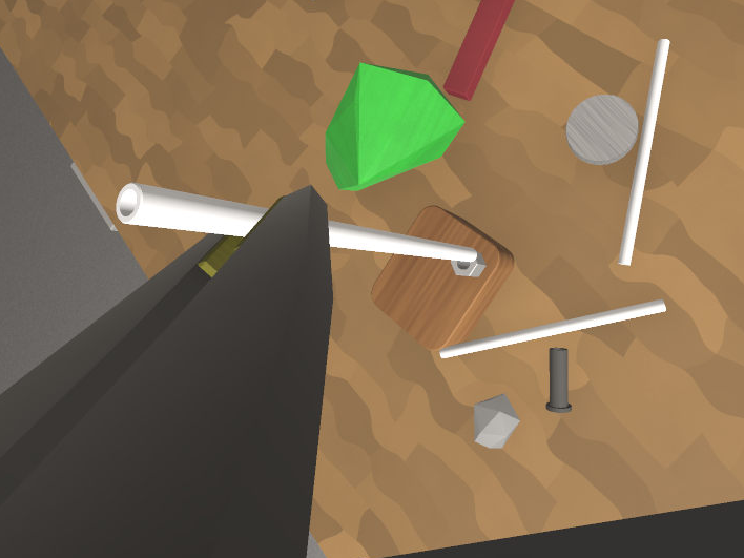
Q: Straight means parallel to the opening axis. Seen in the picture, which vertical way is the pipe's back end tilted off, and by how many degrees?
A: Down, 2°

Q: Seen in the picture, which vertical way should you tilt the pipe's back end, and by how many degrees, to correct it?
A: Up, 2°

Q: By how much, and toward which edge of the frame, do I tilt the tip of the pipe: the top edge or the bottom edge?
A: 2° toward the bottom edge

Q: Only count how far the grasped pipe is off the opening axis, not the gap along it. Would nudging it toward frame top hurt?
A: Yes

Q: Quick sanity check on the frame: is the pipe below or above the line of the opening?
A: Above

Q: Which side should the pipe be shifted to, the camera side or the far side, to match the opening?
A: The far side, 7.1 mm.

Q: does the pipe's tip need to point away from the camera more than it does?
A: yes
